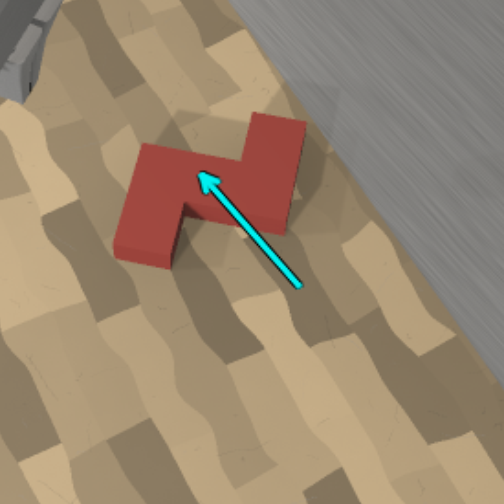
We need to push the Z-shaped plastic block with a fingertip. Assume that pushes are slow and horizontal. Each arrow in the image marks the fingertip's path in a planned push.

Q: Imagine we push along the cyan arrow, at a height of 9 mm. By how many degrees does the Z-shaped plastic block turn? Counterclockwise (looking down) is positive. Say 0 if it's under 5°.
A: 18
